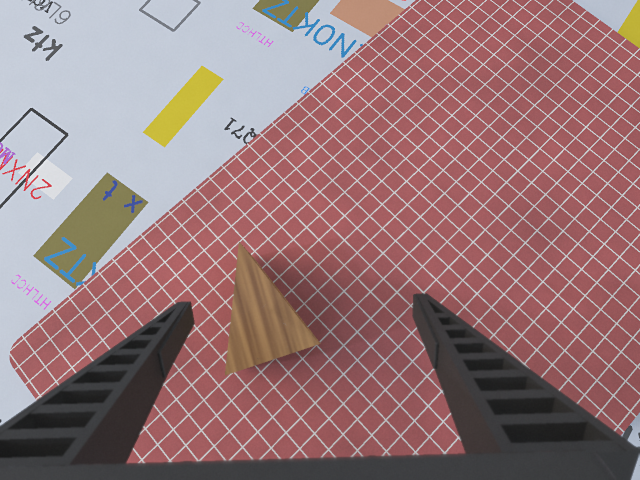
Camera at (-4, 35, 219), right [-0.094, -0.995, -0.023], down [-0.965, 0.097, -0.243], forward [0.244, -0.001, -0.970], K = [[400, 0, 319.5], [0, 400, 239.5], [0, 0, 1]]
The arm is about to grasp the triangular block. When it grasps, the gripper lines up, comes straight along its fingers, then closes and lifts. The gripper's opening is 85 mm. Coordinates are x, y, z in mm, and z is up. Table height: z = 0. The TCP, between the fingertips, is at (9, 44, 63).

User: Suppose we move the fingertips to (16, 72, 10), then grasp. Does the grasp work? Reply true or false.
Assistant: true

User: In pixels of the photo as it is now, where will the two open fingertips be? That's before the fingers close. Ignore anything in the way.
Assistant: (172, 310) and (335, 304)

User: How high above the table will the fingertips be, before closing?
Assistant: 10 mm

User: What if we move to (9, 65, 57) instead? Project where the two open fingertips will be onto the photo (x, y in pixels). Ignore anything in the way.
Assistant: (146, 318) and (357, 311)

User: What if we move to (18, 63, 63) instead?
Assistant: (145, 293) and (361, 286)

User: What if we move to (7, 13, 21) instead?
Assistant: (284, 316) and (458, 311)

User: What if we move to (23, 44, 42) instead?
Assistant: (208, 284) and (398, 277)
